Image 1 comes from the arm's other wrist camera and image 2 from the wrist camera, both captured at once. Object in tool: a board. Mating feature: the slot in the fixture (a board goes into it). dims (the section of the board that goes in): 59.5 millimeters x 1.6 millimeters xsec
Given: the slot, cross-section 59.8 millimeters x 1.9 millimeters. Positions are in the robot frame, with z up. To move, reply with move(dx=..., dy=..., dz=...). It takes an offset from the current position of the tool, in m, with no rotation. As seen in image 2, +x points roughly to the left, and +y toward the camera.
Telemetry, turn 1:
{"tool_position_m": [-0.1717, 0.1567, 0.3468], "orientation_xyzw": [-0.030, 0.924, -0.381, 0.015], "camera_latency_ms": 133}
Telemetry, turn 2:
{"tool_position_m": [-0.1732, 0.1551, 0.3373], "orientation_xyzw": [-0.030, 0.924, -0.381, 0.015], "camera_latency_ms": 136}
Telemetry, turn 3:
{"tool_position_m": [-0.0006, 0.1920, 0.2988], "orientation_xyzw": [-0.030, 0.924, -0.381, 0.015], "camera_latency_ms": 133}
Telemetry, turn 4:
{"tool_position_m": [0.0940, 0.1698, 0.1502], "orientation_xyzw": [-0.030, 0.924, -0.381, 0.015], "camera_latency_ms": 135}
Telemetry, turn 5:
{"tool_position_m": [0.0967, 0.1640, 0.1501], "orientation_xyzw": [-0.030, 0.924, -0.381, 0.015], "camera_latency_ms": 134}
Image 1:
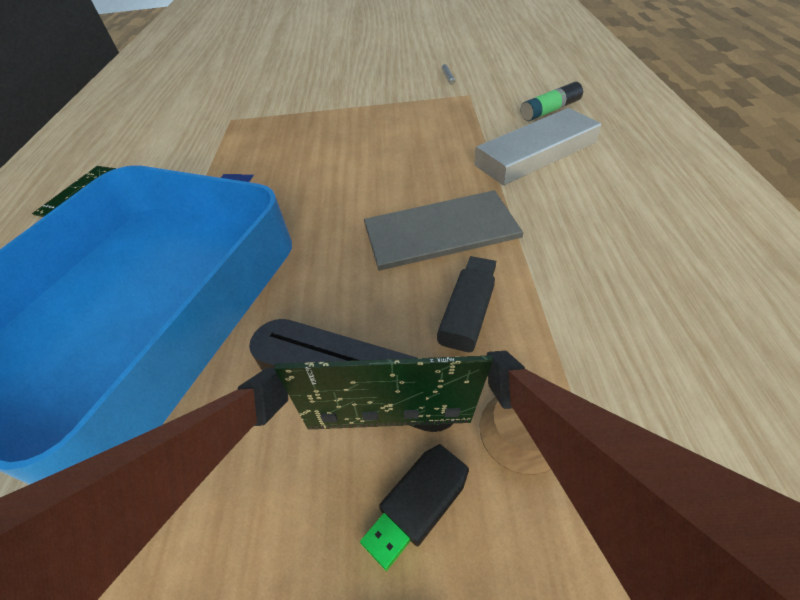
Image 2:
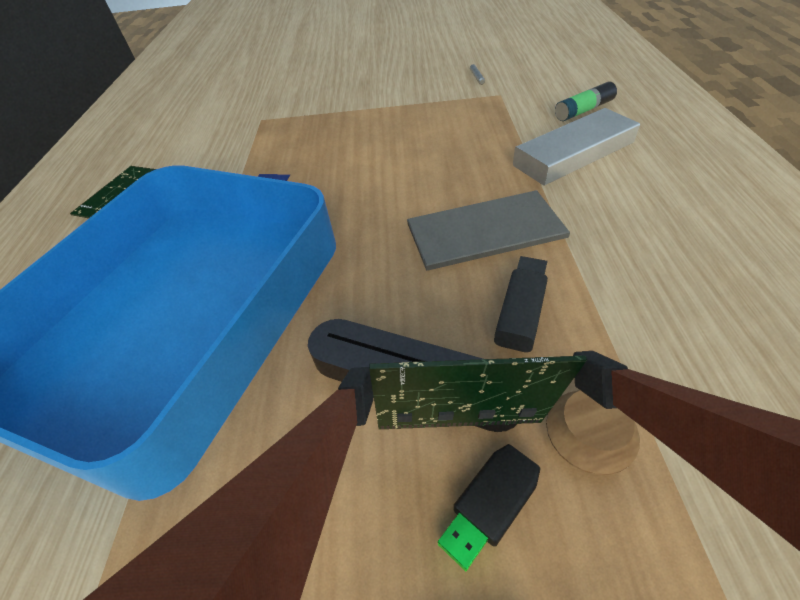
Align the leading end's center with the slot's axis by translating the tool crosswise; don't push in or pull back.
move(dx=0.0282, dy=-0.0339, dz=0.0000)

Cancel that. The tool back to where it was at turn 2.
move(dx=-0.2699, dy=-0.0089, dz=0.1872)
